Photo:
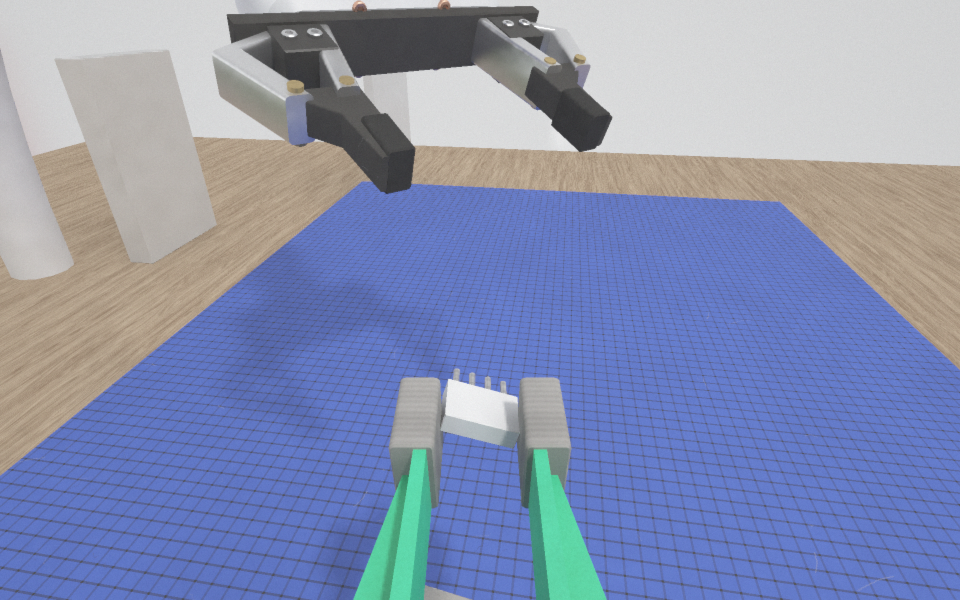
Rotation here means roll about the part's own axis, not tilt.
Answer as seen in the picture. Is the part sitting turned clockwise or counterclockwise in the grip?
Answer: clockwise
